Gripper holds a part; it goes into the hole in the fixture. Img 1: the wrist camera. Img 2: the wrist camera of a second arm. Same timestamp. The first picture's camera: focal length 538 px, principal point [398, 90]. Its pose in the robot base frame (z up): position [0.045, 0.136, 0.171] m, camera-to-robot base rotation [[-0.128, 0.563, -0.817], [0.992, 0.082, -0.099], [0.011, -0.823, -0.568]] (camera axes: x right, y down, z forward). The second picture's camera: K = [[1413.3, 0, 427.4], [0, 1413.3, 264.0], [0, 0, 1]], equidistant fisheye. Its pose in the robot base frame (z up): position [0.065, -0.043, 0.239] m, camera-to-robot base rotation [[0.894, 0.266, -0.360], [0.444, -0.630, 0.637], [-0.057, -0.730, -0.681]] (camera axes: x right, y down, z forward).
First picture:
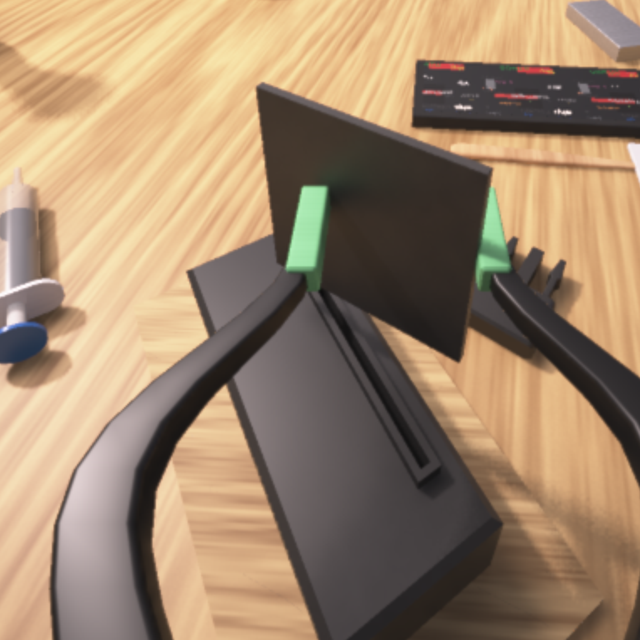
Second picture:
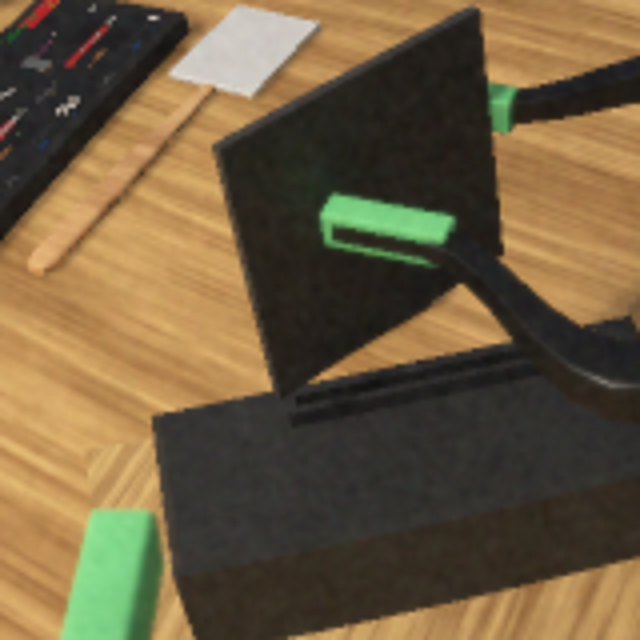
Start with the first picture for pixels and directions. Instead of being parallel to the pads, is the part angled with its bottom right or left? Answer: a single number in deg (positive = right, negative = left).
-2
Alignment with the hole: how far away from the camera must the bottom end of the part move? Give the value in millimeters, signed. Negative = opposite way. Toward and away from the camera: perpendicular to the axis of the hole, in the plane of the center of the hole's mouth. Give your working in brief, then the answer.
The first picture: bottom at [362, 306], hole at [363, 360]
The second picture: bottom at [393, 322], hole at [435, 371]
Let g be the gap along the axis, d the offset away from the first picture's camera, and s the offset to the right in the first picture
s ≈ 0.4 mm
In the first picture it looks 12.3 mm out along the axis: 0.48 g + 0.88 d = 12.3
In the second picture it looks 9.9 mm out along the axis: 0.68 g + 0.21 d + 0.7 s = 9.9
Solving: g = 11.8 mm, d = 7.5 mm
=> -7.5
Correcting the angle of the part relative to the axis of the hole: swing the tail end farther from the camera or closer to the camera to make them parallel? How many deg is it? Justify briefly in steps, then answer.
If it were straight, the part would be seen about 34° from end-on
It's seen about 37° from end-on
Its tail end leans 37 - 34 = 3° farther from the camera, so its bottom points closer to the camera
=> closer, 3°
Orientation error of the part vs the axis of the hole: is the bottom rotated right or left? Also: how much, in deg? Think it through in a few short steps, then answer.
Bottom at [362, 306]
50 mm back along its center line: [362, 148]
If it were straight, that would be at [356, 157]
The difference has a component of 7.1 px right
At about 4.96 px/mm, that's 7.1 / 4.96 = 1.4 mm
Its tail end leans asin(1.4 / 50) = 2° that way, so its bottom points left
=> left, 2°
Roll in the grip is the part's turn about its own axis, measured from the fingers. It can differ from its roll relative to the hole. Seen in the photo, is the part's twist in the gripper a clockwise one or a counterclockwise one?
It's a clockwise twist.
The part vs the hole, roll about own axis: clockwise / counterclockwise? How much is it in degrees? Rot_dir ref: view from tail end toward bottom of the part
counterclockwise, 27°
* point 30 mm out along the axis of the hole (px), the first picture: [360, 288]
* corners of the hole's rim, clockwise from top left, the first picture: [313, 283], [321, 279], [430, 462], [420, 469]
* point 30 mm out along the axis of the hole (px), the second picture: [426, 258]
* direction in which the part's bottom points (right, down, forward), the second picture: [0.11, 0.75, 0.65]
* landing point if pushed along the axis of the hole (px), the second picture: [398, 365]
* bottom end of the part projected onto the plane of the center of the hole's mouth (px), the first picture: [364, 332]
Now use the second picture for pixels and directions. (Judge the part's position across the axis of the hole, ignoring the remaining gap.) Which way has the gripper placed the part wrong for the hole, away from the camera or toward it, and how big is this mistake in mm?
Away from the camera, 2.6 mm.
